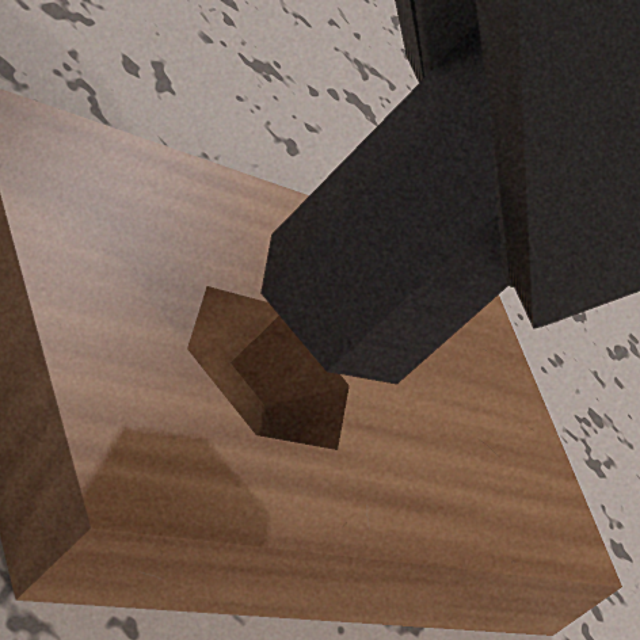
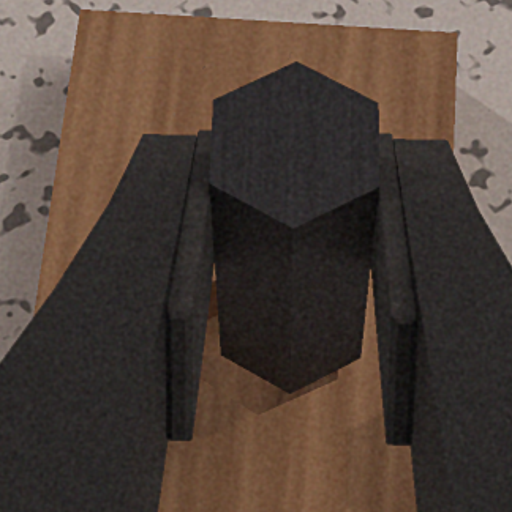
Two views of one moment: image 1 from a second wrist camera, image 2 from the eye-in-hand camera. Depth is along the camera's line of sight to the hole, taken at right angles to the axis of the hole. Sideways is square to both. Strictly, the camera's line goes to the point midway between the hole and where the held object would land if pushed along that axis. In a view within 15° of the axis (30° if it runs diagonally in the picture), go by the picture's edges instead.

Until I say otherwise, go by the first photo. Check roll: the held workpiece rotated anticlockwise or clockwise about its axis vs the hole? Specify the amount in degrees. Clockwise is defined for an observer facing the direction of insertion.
3° anticlockwise
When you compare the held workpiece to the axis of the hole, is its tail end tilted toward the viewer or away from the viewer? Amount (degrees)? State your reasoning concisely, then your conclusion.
Leading end at (334, 309)
10 mm back along its center line: (423, 225)
If it were straight, that would be at (423, 225)
The difference has a component of 0.0 px away from the viewer
At about 6.54 px/mm, that's 0.0 / 6.54 = 0.0 mm
Its tail end leans asin(0.0 / 10) = 0° that way
Answer: 0°
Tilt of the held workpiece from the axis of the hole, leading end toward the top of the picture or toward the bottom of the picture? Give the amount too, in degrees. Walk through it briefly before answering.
Leading end at (334, 309)
10 mm back along its center line: (423, 225)
If it were straight, that would be at (423, 225)
The difference has a component of 0.0 px toward the top of the picture
At about 14.71 px/mm, that's 0.0 / 14.71 = 0.0 mm
Its tail end leans asin(0.0 / 10) = 0° that way
Answer: 0°
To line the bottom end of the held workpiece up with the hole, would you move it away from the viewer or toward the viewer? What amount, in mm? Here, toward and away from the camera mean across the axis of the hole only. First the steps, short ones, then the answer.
The first photo: leading end at (334, 309), hole at (272, 368)
The second photo: leading end at (291, 319), hole at (264, 333)
Let g be the gap along the axis, d the offset away from the first photo's camera, and s the offset downward in the first photo
s ≈ 0.0 mm
In the first photo it looks 6.2 mm out along the axis: 0.82 g + 0.57 d = 6.2
In the second photo it looks 2.4 mm across the axis (right is positive): -0.58 d + 0.82 s = 2.4
Solving: g = 10.4 mm, d = -4.1 mm
Answer: 4.1 mm away
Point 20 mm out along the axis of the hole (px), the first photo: (439, 209)
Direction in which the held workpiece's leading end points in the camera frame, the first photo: [-0.69, 0.52, 0.50]
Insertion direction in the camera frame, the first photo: [-0.69, 0.52, 0.50]
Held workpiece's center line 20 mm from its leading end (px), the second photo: (293, 213)
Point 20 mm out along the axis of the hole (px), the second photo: (263, 236)
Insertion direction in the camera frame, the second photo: [0.00, 0.47, 0.88]
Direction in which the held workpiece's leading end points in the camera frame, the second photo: [0.00, 0.47, 0.88]
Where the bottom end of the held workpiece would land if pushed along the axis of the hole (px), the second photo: (290, 365)
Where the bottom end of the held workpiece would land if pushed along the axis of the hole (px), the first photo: (251, 389)
